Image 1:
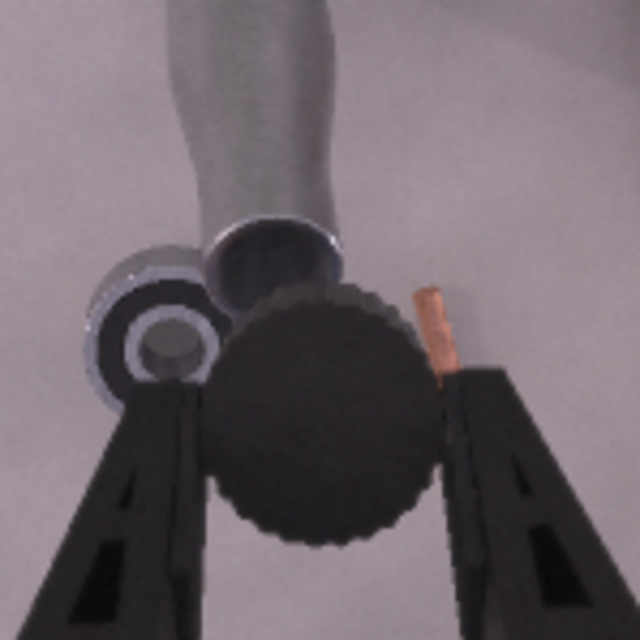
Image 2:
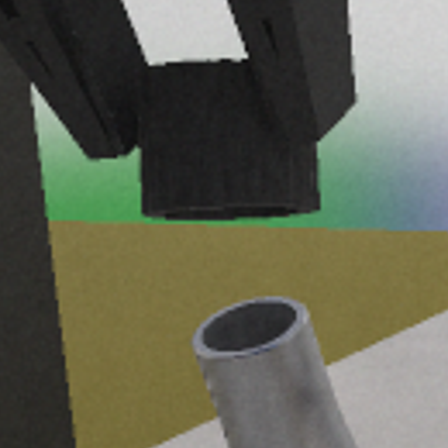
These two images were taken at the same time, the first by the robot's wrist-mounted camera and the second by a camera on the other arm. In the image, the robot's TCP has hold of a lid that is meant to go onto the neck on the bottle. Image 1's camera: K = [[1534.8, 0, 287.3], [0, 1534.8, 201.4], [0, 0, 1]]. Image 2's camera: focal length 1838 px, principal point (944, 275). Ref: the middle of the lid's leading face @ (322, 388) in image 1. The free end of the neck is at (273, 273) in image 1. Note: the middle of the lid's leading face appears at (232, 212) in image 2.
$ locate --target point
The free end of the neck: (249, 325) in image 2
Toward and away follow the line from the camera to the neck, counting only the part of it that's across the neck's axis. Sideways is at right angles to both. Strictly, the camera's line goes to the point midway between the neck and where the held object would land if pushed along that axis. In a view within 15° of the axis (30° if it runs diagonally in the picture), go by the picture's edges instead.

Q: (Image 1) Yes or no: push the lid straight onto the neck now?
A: No. Tilt the lid's rear end 33° farther from the camera, pivoting on its leading end. Shift the lid 3.9 mm left and 0.9 mm closer to the camera. Then push it straight on.

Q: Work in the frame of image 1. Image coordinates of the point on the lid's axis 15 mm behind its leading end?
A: (321, 415)

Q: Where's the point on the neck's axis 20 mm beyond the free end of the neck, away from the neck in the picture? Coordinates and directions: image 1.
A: (285, 390)

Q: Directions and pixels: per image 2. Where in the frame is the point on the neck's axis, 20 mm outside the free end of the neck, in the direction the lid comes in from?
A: (208, 207)

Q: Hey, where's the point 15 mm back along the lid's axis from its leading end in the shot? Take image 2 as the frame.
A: (227, 106)

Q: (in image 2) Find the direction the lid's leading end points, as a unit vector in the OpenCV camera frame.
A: [0.06, 1.00, -0.03]

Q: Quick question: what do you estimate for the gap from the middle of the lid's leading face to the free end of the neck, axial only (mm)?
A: 19.4 mm

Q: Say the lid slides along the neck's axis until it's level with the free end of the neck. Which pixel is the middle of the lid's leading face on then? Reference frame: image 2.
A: (271, 328)

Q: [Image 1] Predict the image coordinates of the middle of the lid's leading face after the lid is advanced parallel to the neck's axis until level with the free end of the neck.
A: (307, 275)

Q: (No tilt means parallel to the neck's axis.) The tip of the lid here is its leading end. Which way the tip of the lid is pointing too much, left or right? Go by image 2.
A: It points too much to the left.

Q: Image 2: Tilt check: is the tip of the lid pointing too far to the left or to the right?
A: left

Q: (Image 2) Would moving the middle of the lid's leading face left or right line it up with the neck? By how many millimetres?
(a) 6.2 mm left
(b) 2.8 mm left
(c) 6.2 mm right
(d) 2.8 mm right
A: b

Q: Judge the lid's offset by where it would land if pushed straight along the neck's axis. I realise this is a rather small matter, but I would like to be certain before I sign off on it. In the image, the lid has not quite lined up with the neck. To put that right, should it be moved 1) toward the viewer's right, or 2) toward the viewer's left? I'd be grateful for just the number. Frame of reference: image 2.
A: 2
